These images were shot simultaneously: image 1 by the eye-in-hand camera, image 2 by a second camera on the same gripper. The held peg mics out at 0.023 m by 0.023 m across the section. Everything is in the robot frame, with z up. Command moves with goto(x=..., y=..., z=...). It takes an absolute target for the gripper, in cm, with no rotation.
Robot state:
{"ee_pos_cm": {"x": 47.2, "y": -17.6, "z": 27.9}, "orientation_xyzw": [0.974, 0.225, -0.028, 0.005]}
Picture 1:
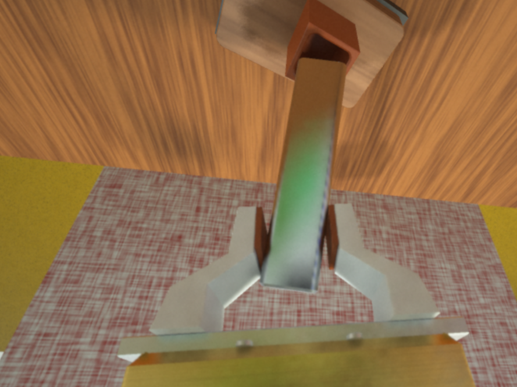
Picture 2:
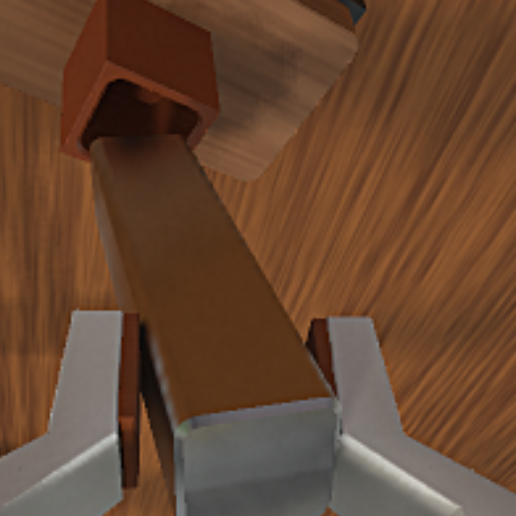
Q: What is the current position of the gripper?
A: {"x": 47.2, "y": -17.6, "z": 27.9}
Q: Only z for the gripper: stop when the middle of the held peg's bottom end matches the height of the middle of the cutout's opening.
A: goto(x=47.2, y=-17.6, z=26.4)
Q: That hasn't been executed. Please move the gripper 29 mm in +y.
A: goto(x=47.2, y=-14.7, z=27.9)
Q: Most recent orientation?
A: [0.974, 0.225, -0.028, 0.005]
